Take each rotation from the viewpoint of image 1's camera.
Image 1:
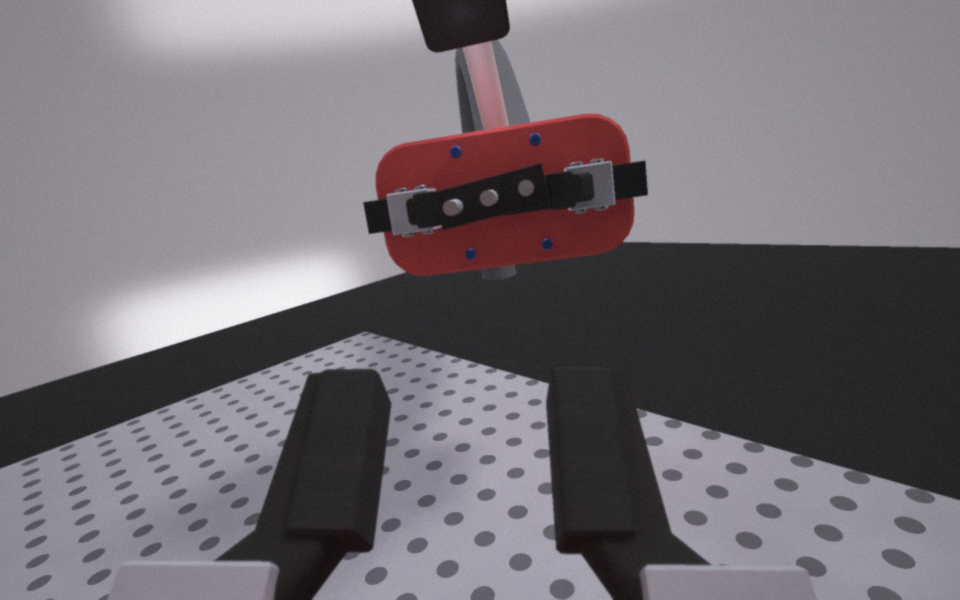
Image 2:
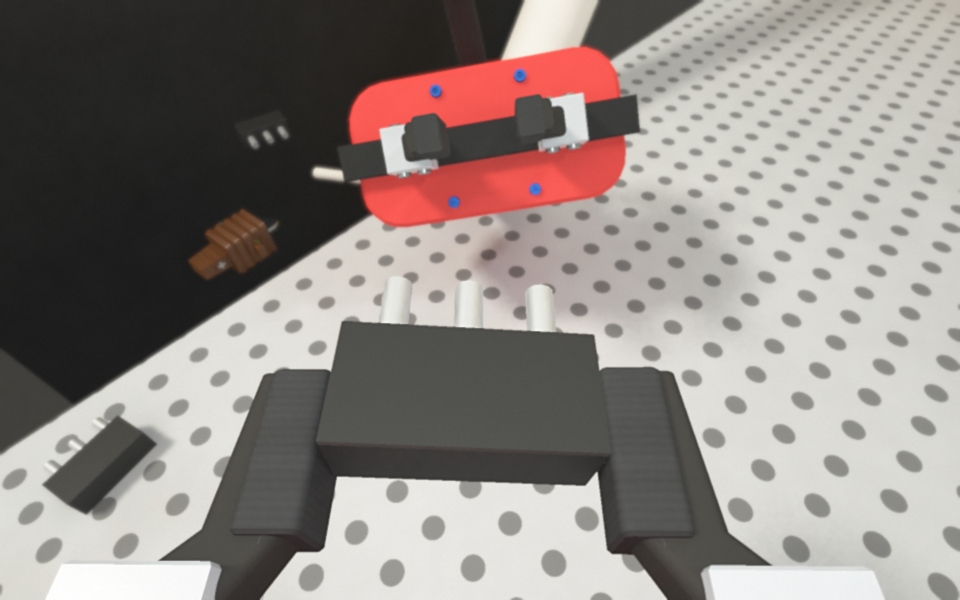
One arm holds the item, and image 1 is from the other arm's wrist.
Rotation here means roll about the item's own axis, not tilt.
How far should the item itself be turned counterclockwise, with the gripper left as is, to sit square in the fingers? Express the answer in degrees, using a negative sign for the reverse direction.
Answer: -7
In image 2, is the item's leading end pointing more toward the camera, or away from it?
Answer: Away
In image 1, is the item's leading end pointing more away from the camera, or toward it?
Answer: Toward
